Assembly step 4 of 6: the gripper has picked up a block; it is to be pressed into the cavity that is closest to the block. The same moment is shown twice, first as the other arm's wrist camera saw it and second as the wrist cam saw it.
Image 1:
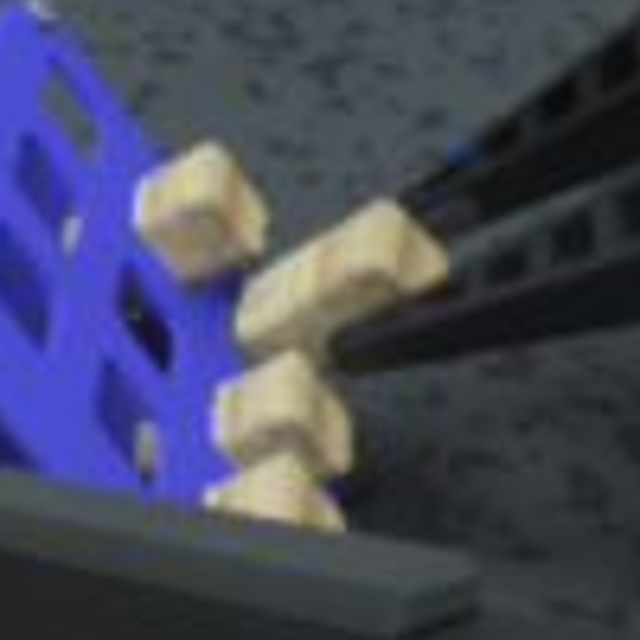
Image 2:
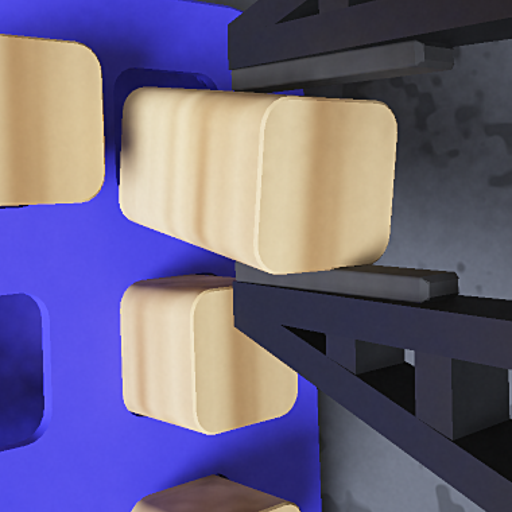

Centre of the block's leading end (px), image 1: (273, 336)
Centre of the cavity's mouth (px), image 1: (255, 350)
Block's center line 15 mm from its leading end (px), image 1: (351, 291)
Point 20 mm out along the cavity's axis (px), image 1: (371, 293)
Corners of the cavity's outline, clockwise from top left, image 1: (230, 286), (285, 358), (280, 416), (223, 342)
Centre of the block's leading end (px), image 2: (180, 155)
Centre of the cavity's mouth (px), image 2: (170, 136)
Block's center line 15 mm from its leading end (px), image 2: (257, 170)
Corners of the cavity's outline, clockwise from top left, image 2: (112, 65), (219, 74), (223, 199), (116, 204)
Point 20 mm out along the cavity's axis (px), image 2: (293, 120)
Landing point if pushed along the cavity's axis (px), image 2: (155, 157)
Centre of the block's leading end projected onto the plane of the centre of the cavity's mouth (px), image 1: (246, 349)
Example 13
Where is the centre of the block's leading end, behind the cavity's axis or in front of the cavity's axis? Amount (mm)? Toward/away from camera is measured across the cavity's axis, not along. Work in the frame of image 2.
2 mm in front
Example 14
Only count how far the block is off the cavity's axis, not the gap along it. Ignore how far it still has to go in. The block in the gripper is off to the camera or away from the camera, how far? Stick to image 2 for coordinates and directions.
To the camera, 2 mm.
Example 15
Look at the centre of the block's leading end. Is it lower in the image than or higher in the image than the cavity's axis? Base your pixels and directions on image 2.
Lower
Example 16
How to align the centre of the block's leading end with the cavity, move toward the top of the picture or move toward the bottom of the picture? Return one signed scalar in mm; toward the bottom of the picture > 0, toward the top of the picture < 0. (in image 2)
-2
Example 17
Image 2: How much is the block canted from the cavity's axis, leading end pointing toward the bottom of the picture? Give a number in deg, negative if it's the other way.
-8
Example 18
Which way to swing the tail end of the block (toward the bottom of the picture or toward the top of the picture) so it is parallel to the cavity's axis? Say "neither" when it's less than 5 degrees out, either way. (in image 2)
Up
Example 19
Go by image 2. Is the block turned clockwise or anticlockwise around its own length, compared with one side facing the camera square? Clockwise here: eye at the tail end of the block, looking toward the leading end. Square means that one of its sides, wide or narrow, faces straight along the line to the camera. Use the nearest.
Anticlockwise
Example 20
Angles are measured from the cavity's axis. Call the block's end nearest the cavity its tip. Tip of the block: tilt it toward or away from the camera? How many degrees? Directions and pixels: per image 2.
Toward, 9°
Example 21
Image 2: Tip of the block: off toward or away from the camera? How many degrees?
Away, 9°
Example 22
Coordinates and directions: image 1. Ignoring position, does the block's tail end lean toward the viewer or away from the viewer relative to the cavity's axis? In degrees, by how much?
12 degrees toward
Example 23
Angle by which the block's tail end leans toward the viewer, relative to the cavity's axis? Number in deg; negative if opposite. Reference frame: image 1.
12
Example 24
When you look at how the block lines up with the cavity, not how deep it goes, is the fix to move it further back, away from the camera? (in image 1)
Yes
